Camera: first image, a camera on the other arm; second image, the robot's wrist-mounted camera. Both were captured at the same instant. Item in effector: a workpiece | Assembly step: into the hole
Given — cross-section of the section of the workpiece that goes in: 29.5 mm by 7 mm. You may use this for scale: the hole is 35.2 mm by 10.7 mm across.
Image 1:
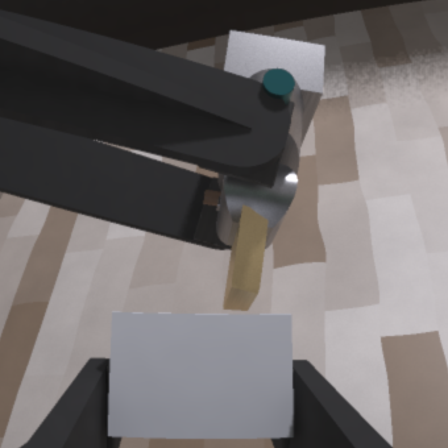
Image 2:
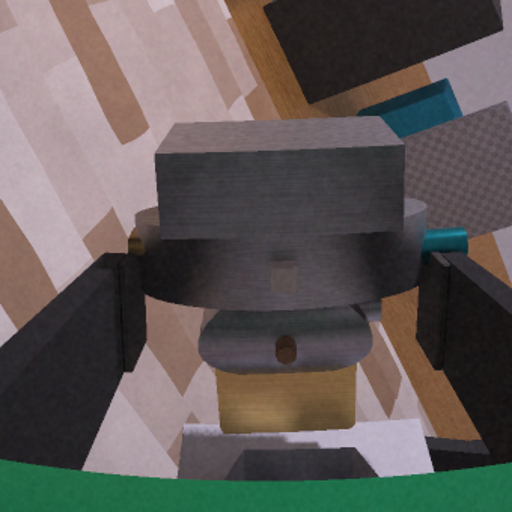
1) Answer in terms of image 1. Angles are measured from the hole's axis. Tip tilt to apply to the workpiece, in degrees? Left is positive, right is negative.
-8°

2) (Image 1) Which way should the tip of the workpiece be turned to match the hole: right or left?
Right

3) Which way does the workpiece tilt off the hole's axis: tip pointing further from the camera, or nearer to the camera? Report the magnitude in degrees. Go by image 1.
3° nearer

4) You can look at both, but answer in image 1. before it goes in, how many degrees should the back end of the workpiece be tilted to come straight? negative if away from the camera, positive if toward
+3°

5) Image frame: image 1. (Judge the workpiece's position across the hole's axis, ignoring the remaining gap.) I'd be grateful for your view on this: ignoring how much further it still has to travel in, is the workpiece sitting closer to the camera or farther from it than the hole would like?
farther

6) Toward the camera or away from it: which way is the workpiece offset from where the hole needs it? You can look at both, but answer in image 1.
Away

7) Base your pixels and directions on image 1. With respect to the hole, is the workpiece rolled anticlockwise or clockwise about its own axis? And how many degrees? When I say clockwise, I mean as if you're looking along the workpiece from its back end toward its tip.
0°

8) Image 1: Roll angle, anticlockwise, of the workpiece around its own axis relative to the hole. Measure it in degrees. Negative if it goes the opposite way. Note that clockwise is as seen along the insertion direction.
0
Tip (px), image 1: (239, 301)
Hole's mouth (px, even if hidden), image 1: (214, 330)
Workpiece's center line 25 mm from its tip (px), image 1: (252, 211)
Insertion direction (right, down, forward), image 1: [-0.01, 0.93, -0.36]
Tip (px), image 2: (287, 423)
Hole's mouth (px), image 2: (300, 465)
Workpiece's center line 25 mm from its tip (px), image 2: (284, 331)
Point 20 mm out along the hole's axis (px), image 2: (304, 406)
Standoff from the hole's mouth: 8.0 mm
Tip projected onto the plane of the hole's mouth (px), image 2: (286, 445)
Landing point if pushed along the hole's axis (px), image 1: (239, 331)

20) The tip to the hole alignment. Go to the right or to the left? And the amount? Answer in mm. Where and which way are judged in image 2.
3.4 mm right
